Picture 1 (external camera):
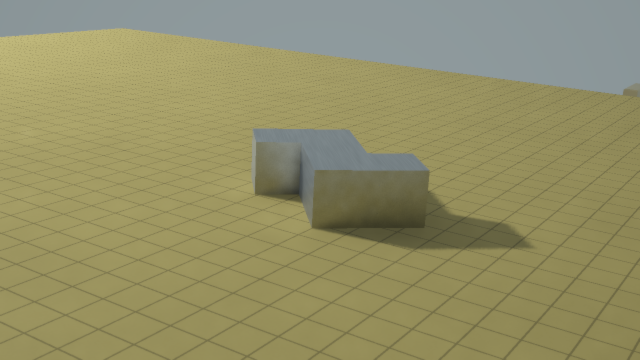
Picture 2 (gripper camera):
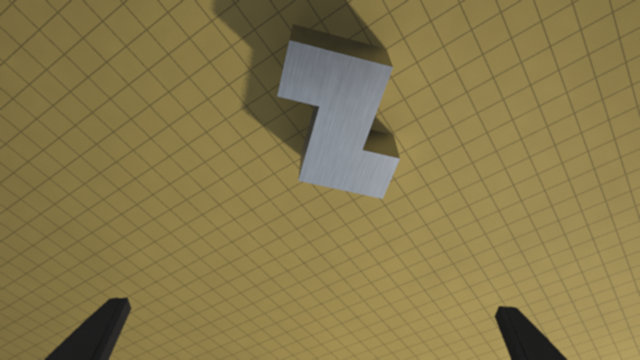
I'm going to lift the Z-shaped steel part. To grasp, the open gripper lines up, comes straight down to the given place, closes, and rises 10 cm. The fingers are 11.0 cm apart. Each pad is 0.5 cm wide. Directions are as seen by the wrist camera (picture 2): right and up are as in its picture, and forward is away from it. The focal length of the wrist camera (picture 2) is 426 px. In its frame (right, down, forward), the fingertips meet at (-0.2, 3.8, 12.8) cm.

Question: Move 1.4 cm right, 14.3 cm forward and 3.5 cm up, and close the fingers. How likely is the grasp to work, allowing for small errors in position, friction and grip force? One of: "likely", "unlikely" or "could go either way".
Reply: unlikely

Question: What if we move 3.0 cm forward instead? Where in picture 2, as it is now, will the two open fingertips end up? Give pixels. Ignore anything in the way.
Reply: (167, 278) and (462, 285)

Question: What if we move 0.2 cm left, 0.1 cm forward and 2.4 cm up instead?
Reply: (123, 223) and (487, 231)
